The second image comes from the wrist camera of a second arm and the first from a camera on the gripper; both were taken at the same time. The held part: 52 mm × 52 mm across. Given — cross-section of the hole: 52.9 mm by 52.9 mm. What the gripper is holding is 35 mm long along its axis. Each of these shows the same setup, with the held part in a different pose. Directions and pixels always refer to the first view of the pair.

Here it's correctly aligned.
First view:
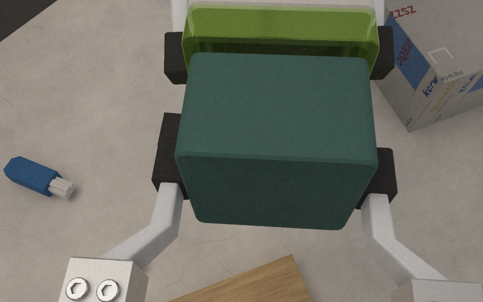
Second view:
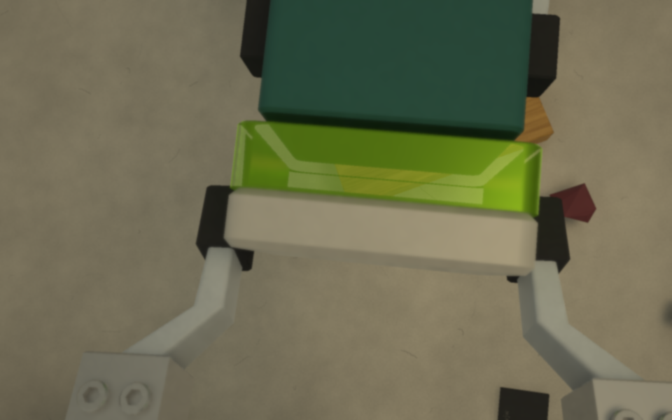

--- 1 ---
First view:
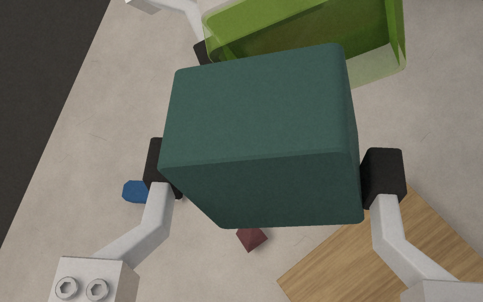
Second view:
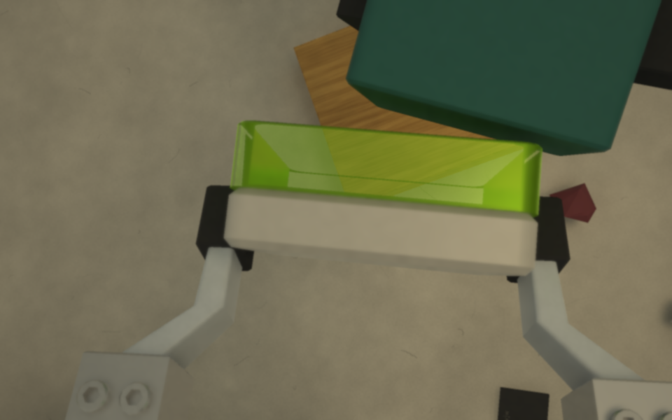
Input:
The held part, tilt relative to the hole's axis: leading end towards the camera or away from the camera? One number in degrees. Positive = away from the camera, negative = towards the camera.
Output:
+11
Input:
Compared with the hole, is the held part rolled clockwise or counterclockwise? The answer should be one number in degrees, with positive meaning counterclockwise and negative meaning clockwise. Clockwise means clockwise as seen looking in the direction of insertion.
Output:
-5
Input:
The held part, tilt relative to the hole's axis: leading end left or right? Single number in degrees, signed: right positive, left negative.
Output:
+13
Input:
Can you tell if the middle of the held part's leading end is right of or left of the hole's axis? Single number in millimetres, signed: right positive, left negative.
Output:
-18
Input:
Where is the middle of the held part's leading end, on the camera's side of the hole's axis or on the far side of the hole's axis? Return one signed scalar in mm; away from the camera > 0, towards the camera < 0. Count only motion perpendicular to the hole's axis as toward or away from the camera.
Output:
+2
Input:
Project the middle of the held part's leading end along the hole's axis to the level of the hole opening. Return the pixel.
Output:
(267, 80)

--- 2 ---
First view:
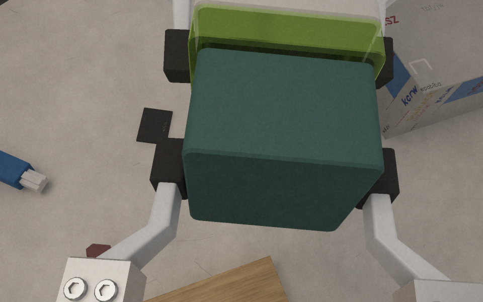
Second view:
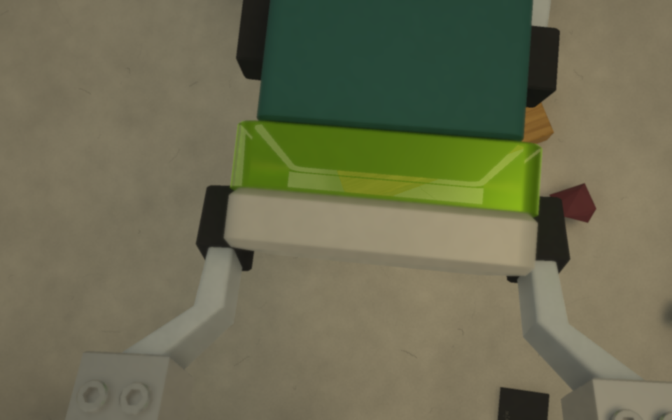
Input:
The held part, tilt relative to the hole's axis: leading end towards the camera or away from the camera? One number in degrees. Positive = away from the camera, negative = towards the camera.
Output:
0
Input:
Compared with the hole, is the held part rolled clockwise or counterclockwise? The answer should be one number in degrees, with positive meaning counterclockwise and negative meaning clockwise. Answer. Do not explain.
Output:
0
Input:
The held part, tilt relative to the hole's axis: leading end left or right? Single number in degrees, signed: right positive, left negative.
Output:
0
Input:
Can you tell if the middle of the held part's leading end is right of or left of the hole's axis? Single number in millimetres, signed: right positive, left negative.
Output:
0
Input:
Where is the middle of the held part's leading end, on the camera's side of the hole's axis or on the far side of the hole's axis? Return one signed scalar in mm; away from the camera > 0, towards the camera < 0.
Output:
0
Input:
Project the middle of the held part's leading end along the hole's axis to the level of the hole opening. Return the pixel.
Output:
(275, 102)
